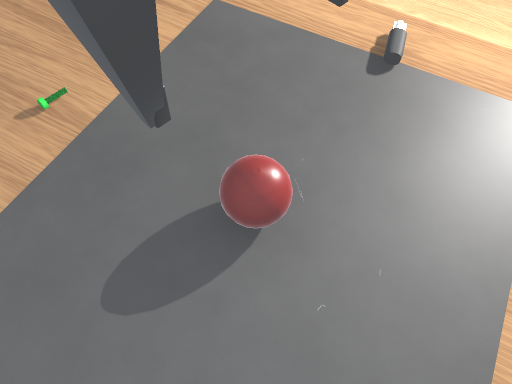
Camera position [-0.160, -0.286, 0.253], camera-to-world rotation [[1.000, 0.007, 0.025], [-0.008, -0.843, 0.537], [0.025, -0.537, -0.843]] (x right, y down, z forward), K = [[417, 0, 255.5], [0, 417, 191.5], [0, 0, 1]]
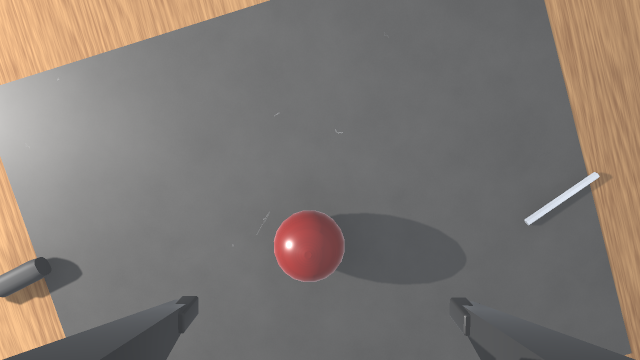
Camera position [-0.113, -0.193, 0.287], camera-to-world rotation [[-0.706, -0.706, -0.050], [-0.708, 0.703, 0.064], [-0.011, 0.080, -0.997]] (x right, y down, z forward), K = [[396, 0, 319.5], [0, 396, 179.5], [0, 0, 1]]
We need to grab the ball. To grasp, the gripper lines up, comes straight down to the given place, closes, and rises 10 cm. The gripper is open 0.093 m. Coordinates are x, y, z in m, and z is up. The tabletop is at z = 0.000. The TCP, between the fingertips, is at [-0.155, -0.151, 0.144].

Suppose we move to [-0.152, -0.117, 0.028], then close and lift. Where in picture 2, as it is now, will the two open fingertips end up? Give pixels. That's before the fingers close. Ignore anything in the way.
[215, 269] and [353, 269]

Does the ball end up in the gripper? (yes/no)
no

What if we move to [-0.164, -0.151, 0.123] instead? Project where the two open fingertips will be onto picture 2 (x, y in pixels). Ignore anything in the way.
[230, 300] and [448, 301]
